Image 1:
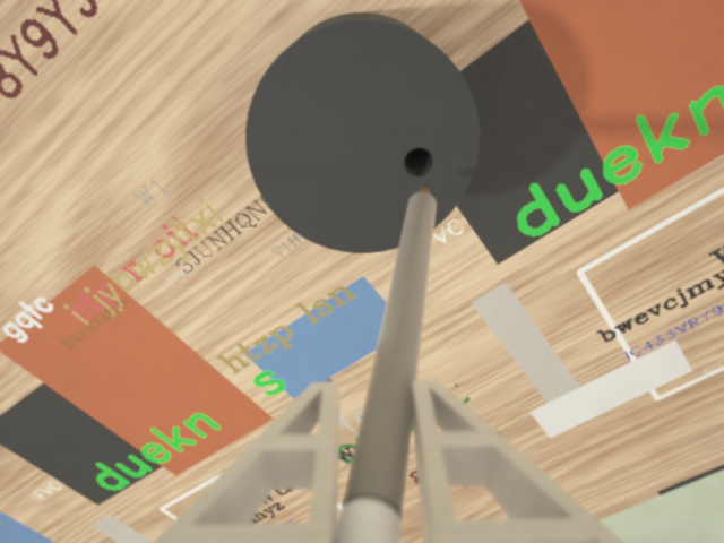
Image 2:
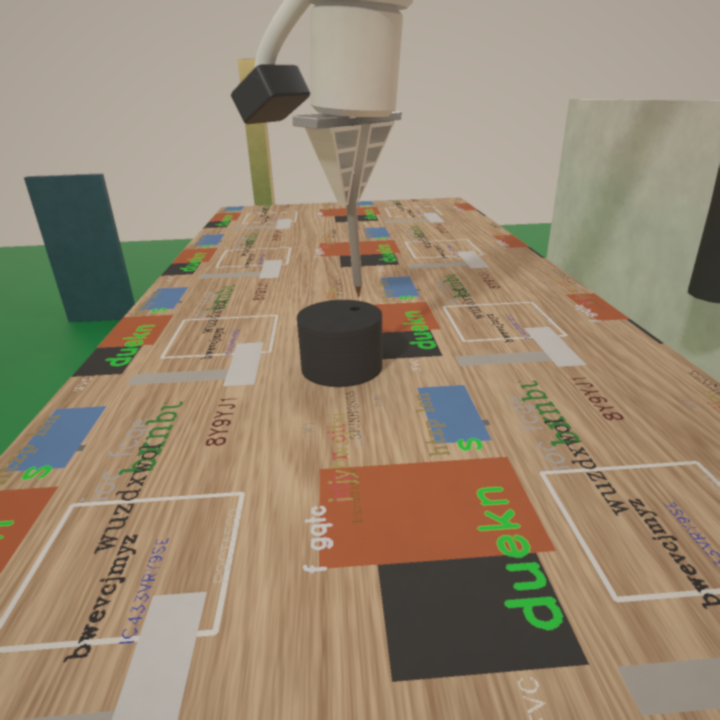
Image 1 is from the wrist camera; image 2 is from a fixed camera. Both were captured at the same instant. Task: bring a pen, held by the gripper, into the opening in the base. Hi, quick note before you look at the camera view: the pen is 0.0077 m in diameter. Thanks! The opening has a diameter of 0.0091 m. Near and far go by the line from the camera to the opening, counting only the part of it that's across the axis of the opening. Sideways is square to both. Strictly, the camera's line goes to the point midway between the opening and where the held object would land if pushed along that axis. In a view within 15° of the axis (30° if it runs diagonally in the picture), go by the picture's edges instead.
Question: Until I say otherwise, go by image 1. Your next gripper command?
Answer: Swing the pen's back end 11 degrees right, pivoting on its leading end. Shift the pen 3.9 mm to the near side. Then push it straight in.
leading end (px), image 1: (425, 185)
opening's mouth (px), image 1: (418, 162)
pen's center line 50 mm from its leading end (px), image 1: (409, 280)
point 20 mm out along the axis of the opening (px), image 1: (426, 184)
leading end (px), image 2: (358, 297)
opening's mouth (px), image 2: (354, 308)
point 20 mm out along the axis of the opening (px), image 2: (354, 286)
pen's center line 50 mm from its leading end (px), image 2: (354, 242)
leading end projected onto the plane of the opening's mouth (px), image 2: (359, 309)
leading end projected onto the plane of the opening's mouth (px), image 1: (421, 174)
